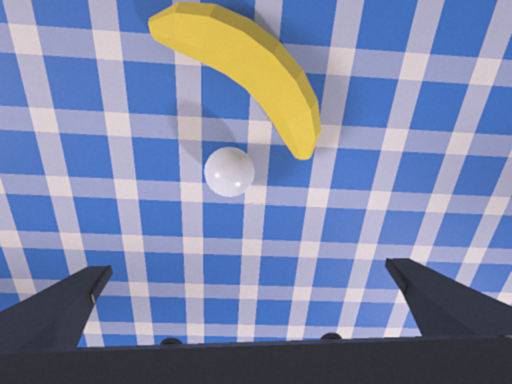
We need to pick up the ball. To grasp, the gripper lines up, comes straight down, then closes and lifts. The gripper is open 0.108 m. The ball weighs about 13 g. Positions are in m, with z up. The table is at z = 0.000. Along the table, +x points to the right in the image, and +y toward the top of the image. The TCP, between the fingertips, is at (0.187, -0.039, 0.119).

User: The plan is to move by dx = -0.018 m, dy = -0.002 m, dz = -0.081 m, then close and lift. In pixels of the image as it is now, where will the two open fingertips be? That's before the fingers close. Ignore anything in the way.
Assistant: (135, 189) and (304, 185)

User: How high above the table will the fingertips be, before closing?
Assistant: 0.038 m

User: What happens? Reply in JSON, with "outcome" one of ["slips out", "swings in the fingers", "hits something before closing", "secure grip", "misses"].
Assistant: {"outcome": "misses"}

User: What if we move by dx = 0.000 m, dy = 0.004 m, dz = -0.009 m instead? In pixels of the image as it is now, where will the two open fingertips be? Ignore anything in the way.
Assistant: (119, 247) and (377, 241)

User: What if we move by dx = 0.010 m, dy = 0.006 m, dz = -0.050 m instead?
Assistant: (166, 199) and (365, 195)

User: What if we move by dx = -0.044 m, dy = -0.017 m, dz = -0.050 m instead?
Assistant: (75, 236) and (267, 231)

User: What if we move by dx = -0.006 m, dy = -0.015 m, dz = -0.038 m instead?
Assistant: (135, 245) and (338, 240)

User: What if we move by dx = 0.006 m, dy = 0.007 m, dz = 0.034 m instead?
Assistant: (78, 328) and (459, 317)

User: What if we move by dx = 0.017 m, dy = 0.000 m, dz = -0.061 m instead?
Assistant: (184, 200) and (370, 196)

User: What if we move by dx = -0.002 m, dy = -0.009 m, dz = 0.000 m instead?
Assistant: (110, 286) and (375, 279)

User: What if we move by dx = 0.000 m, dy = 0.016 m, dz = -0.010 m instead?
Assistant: (114, 221) and (381, 215)
